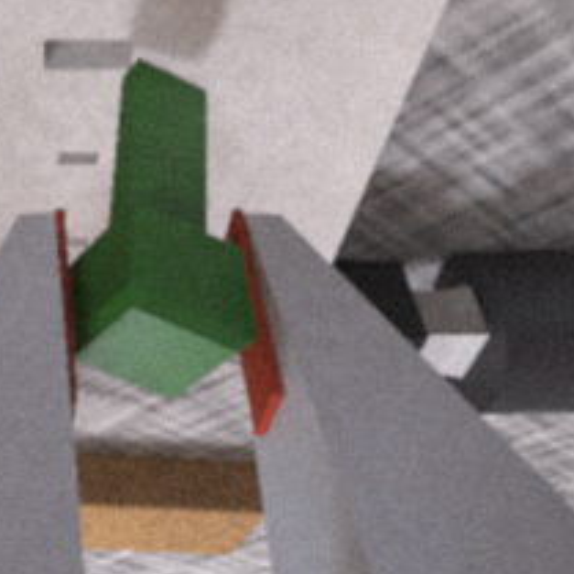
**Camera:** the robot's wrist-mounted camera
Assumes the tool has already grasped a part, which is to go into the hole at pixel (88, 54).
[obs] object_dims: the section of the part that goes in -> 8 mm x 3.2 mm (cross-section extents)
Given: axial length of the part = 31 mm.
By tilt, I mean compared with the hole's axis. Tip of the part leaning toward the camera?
No
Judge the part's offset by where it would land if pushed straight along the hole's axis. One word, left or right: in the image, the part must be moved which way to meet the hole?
left
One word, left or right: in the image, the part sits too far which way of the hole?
right
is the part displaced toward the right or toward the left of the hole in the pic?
toward the right
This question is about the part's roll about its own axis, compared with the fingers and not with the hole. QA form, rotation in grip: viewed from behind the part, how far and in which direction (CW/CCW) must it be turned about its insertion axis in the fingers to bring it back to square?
26° CCW
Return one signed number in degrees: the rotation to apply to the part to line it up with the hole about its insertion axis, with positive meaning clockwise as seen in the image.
-26
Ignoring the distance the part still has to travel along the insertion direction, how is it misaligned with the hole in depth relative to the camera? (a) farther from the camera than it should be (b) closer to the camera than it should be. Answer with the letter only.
a
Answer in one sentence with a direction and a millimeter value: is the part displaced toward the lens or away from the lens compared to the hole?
It is displaced 2.6 mm away from the lens.
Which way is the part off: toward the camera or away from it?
Away from the camera, 2.6 mm.
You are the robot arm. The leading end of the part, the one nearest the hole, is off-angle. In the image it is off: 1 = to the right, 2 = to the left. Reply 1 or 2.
1
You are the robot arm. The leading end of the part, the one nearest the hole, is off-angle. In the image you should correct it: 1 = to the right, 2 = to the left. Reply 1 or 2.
2
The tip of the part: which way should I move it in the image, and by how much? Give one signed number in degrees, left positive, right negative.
9°
